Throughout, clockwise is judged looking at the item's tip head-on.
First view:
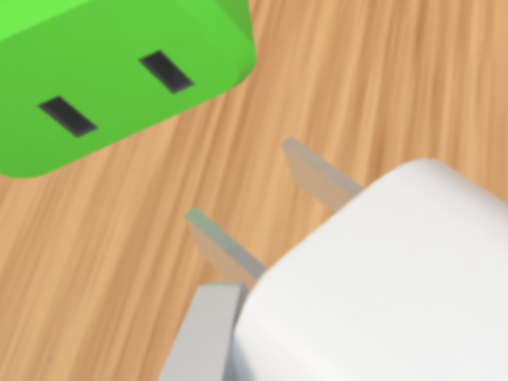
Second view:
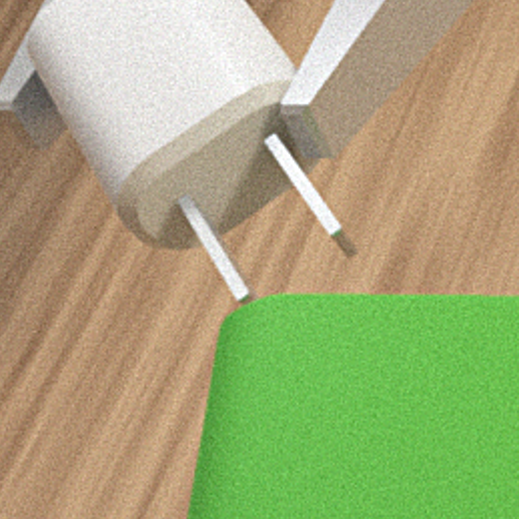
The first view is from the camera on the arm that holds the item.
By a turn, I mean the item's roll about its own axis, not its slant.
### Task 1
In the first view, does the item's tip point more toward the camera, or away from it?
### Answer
Away

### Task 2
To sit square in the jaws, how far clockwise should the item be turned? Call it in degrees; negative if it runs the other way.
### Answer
-9

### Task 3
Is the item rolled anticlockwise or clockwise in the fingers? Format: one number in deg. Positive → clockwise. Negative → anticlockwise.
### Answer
9
